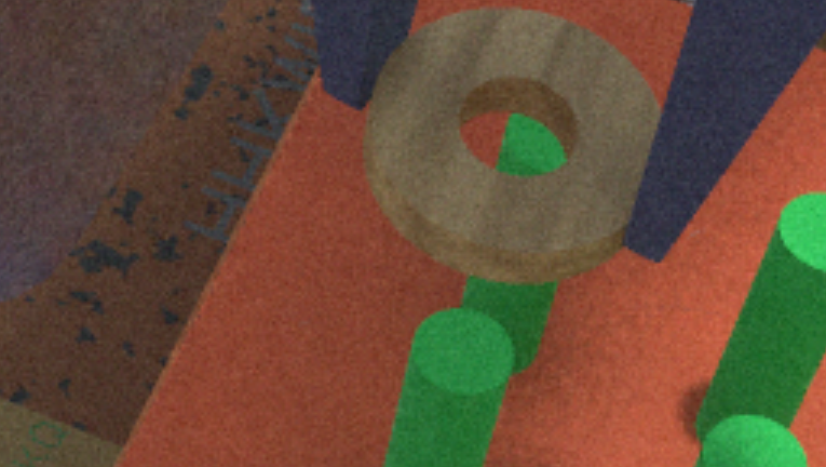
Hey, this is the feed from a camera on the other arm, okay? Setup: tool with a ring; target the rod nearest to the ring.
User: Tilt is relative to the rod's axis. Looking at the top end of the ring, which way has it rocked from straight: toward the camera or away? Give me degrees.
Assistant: Toward the camera, 3.0°

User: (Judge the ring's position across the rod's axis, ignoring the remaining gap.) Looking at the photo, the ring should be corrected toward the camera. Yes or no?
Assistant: No

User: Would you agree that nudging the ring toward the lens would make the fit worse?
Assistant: Yes
